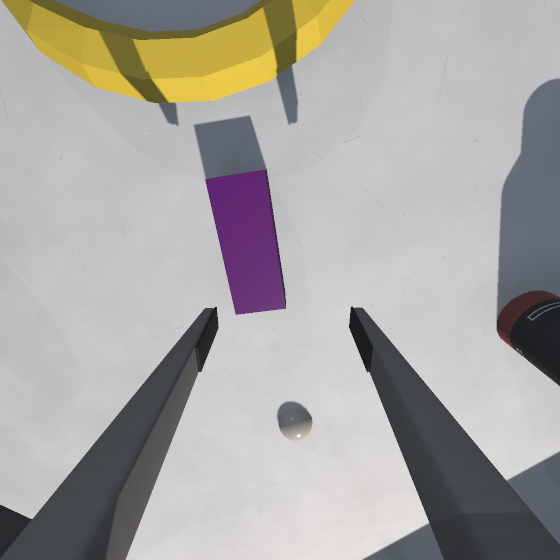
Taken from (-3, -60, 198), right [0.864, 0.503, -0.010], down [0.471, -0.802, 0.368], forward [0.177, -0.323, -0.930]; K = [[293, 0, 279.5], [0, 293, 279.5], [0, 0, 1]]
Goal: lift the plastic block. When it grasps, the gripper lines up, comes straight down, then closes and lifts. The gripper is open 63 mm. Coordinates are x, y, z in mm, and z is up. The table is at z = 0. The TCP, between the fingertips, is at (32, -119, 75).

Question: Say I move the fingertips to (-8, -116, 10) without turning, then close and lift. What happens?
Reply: It's held firmly, and lifts cleanly.

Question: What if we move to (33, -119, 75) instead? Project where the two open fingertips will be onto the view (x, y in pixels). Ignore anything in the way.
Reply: (220, 318) and (351, 318)

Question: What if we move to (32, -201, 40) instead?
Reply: (175, 384) and (268, 384)

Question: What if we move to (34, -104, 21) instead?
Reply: (248, 260) and (347, 260)

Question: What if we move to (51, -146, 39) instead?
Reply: (238, 335) and (338, 335)
